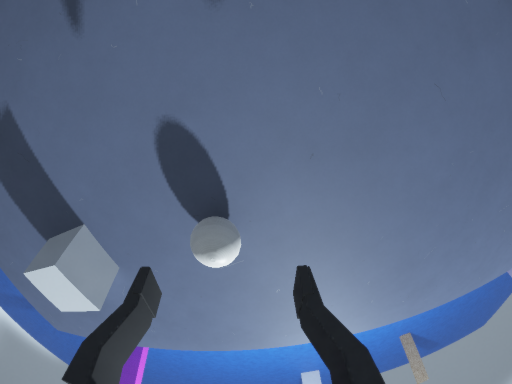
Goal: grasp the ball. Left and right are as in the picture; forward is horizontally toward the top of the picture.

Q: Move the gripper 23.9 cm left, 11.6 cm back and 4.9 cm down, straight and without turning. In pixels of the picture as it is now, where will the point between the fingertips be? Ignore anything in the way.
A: [56, 291]

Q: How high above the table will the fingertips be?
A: 1.9 cm

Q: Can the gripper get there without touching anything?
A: No.
